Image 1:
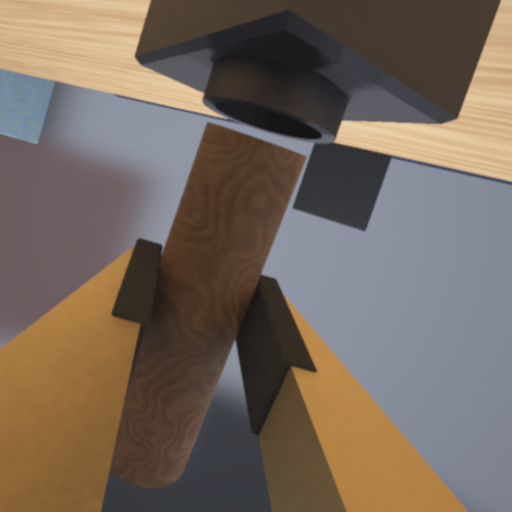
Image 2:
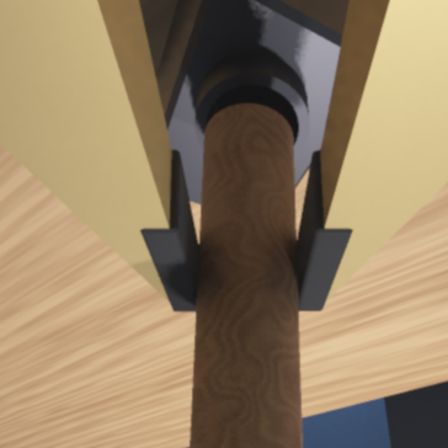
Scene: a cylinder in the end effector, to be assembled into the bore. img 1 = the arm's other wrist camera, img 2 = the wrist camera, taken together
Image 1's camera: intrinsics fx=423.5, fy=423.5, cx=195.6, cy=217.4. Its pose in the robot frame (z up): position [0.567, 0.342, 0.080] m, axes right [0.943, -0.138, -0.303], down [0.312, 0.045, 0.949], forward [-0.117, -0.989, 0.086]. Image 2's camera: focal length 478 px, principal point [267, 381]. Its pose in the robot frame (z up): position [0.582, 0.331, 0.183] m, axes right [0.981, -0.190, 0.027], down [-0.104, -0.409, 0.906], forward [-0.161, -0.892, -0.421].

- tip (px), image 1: [256, 139]
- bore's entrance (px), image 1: [267, 121]
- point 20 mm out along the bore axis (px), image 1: [240, 203]
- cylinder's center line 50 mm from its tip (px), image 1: [187, 326]
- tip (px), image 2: [248, 142]
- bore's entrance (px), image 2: [252, 130]
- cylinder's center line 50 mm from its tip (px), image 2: [247, 303]
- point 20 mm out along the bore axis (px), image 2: [253, 182]
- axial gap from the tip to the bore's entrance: 4.7 mm
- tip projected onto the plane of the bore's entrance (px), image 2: [248, 130]
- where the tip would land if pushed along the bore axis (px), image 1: [262, 120]
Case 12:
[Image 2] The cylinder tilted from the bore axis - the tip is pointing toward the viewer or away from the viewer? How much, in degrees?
toward, 6°
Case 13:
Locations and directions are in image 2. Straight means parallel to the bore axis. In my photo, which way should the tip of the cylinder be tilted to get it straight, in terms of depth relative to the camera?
Away from the camera
